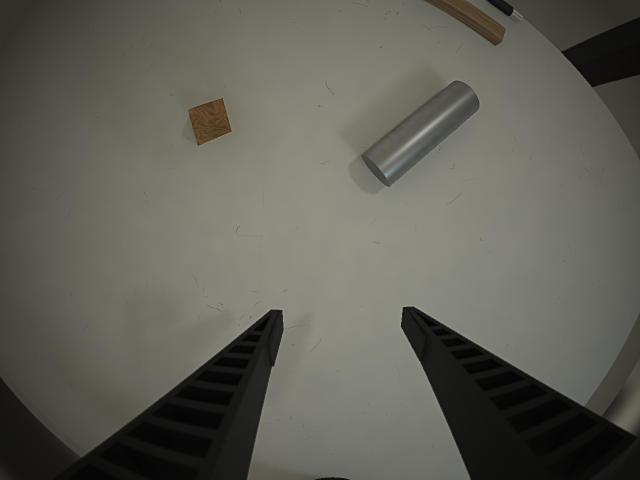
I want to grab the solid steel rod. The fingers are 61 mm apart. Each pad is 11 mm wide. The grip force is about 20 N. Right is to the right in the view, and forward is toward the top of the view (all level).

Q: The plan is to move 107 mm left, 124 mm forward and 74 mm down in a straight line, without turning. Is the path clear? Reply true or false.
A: true
